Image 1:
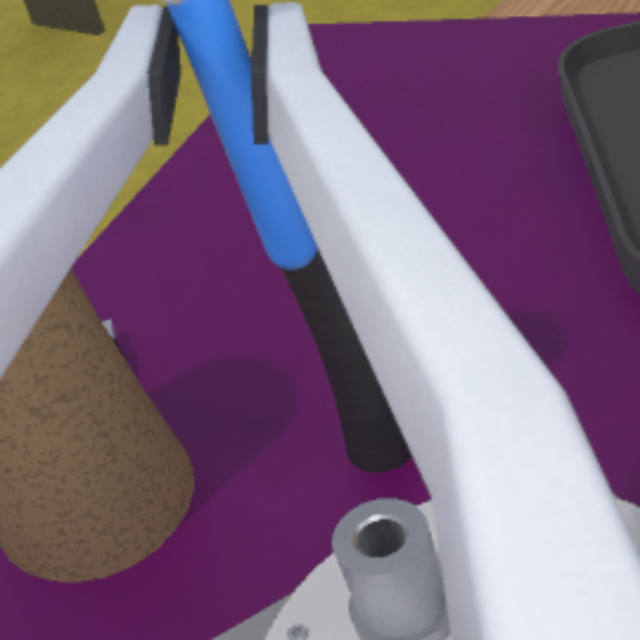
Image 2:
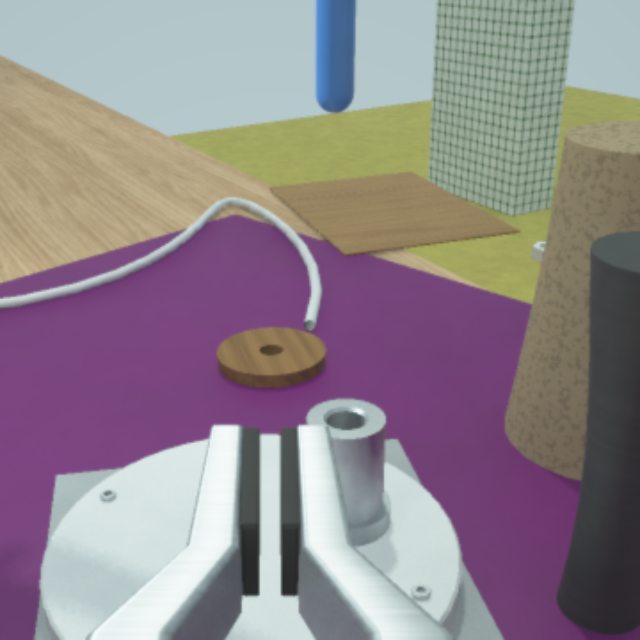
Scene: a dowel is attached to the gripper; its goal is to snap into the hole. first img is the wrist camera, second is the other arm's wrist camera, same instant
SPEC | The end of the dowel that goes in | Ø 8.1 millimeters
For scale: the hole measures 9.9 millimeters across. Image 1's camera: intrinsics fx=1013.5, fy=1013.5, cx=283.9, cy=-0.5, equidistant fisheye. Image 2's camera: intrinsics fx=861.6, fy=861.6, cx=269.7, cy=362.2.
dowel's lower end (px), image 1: (299, 262)
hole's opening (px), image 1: (380, 535)
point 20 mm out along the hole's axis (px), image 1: (360, 476)
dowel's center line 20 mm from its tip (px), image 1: (258, 158)
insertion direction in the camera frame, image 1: [0.25, 0.90, 0.37]
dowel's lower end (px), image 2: (334, 112)
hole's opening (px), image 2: (346, 418)
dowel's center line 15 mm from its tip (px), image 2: (335, 36)
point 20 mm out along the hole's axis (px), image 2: (346, 346)
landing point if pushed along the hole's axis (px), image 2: (334, 419)
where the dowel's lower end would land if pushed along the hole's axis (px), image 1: (389, 544)
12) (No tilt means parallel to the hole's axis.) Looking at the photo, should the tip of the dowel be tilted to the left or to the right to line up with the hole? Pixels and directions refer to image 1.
To the left.
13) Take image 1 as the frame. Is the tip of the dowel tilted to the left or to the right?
The tip is tilted to the right.
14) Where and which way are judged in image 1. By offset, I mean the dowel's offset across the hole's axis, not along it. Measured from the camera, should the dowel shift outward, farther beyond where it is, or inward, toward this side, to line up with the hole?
Outward
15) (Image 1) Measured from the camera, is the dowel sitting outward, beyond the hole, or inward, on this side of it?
Inward
